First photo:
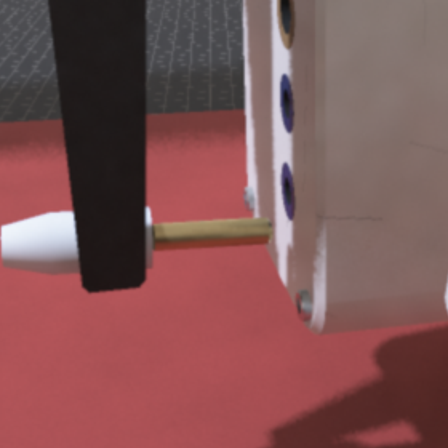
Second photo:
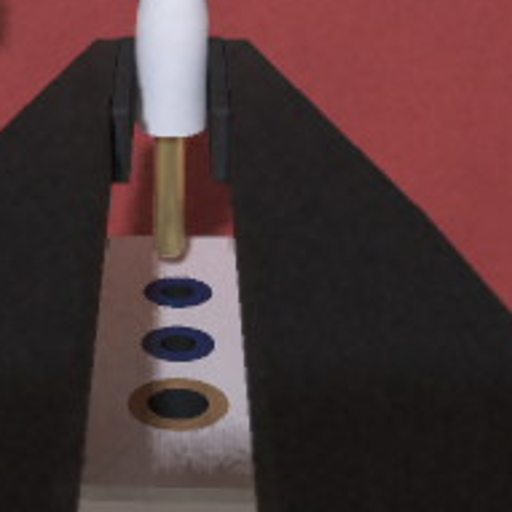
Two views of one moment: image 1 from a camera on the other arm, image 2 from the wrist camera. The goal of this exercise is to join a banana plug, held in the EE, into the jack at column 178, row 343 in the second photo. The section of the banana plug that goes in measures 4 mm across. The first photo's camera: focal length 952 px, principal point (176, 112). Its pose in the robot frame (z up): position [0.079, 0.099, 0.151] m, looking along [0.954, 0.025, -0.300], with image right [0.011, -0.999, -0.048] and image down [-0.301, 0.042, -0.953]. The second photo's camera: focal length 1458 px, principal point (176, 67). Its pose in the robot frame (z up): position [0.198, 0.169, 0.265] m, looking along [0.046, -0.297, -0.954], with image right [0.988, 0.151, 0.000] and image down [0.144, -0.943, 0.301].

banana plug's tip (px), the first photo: (270, 230)
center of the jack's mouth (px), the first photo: (286, 103)
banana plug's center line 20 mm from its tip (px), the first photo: (136, 238)
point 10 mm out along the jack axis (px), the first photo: (218, 109)
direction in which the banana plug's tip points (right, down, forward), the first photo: [0.99, -0.05, 0.11]
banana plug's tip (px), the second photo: (167, 252)
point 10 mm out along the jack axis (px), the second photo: (179, 266)
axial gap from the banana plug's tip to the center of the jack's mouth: 3 mm
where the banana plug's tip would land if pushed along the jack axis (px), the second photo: (167, 273)
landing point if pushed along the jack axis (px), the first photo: (290, 228)

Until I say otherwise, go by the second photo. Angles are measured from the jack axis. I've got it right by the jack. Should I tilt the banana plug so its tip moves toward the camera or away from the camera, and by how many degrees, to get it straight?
Tip toward the camera, 2.1°

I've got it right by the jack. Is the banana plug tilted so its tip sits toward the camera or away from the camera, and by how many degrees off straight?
Tip away from the camera, 2.1°

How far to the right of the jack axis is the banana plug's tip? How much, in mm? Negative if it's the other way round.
-2

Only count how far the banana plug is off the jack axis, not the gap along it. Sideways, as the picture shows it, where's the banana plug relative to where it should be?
Too far left

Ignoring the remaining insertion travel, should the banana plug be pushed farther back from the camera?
No.

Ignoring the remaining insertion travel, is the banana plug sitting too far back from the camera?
Yes.
